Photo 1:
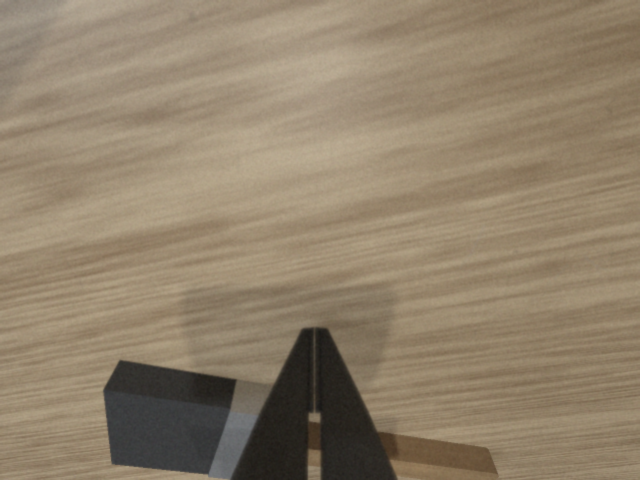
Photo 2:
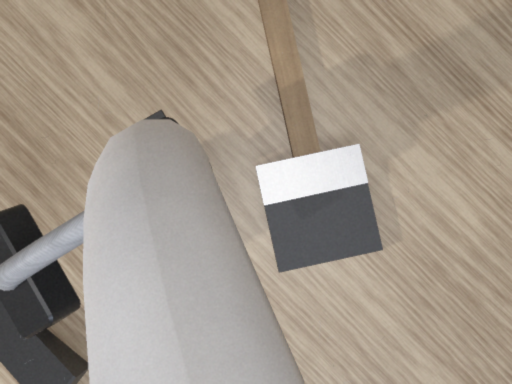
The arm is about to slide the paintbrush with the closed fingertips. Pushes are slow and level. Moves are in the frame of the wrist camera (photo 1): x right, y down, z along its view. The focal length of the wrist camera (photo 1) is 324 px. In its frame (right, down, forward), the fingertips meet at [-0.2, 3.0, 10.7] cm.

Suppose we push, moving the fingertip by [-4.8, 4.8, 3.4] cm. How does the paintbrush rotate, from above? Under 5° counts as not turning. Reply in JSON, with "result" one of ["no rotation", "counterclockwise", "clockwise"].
{"result": "counterclockwise"}

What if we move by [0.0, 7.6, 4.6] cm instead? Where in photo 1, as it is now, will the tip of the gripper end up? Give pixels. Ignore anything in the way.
[316, 465]

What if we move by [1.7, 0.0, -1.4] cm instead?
[372, 346]
